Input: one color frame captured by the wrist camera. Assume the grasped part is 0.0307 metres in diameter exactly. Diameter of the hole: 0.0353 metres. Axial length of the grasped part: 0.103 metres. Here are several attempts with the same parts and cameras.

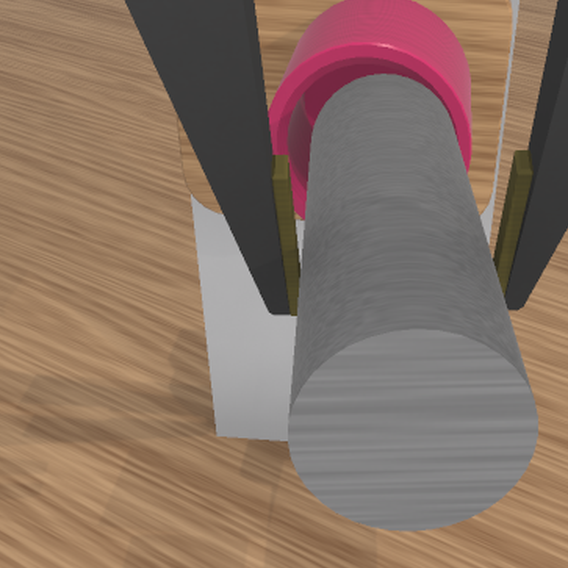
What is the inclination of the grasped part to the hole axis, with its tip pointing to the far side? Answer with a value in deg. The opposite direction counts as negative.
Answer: 5
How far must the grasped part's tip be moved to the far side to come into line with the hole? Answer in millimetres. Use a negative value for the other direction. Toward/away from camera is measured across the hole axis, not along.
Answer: 2.2

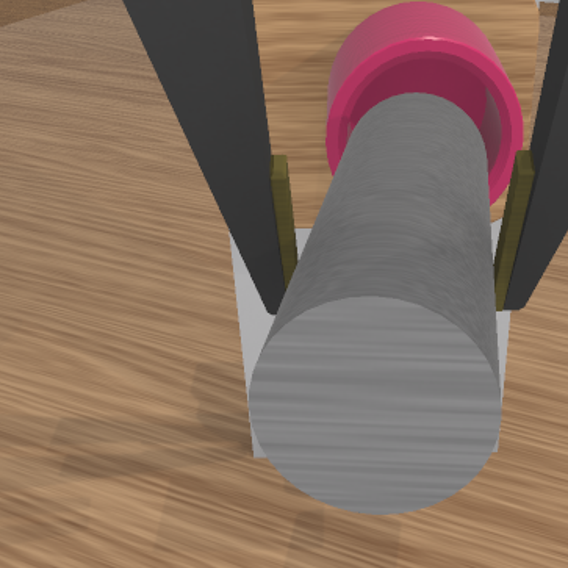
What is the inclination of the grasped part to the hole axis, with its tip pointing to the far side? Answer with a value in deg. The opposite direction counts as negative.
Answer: 5
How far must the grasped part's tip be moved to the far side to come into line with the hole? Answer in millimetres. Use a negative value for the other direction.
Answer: -0.1

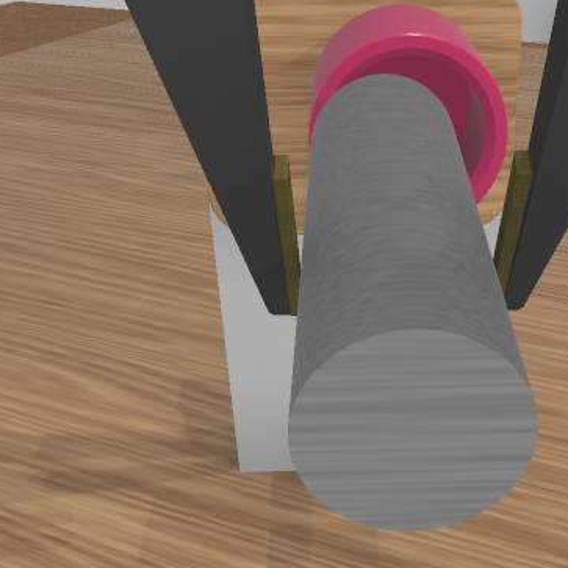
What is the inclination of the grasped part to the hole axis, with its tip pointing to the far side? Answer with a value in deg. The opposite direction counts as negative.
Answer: -2
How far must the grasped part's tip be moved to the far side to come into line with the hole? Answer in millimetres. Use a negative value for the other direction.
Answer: 3.2

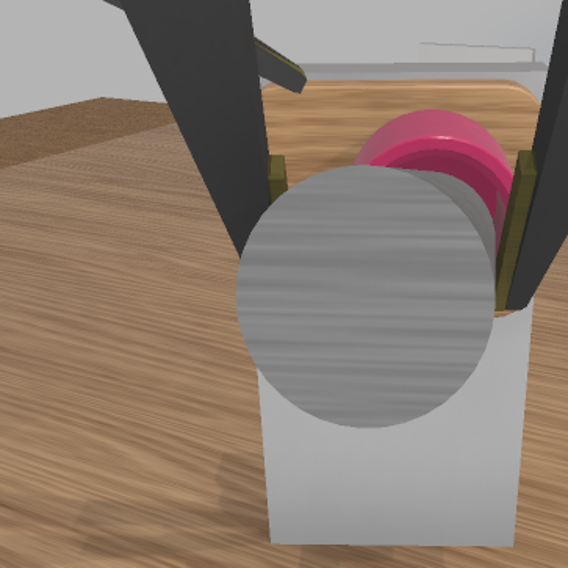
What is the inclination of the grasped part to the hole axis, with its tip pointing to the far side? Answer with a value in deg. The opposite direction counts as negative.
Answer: 14
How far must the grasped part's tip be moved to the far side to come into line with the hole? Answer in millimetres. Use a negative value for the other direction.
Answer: 2.5

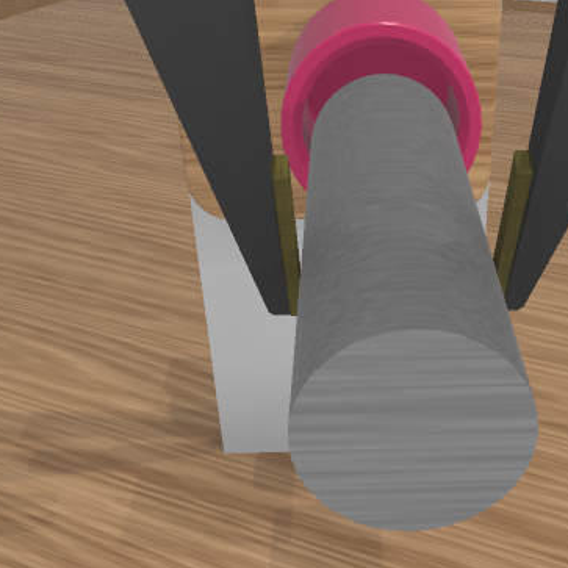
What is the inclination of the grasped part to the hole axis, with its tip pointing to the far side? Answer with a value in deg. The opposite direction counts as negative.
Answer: 0
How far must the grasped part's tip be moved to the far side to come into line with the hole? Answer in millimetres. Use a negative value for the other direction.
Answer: 0.0
